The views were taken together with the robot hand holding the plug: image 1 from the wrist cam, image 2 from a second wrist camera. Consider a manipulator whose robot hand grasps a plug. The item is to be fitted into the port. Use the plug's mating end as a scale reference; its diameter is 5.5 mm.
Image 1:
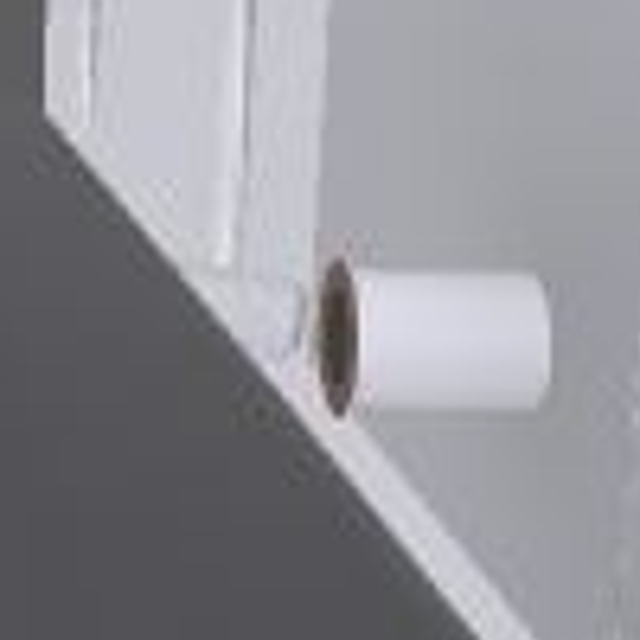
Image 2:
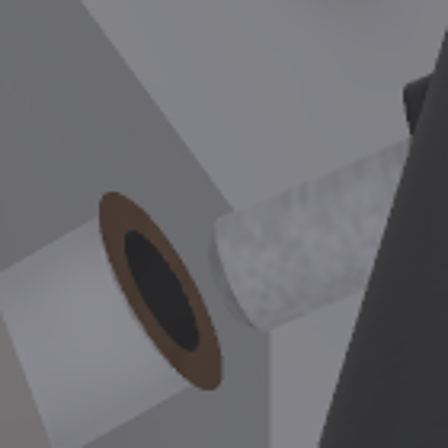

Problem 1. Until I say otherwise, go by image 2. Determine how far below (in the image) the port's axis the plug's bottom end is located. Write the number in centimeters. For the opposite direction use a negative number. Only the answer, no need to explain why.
0.1
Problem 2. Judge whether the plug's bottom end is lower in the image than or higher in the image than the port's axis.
lower
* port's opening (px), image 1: (337, 338)
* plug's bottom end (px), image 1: (296, 318)
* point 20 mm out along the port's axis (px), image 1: (19, 332)
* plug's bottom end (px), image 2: (226, 281)
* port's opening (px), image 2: (161, 290)
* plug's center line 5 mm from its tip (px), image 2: (327, 238)
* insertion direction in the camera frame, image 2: [-0.86, 0.50, 0.09]
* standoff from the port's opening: 0.3 cm
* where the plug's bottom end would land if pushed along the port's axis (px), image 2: (176, 310)
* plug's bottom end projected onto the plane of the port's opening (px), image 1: (338, 319)
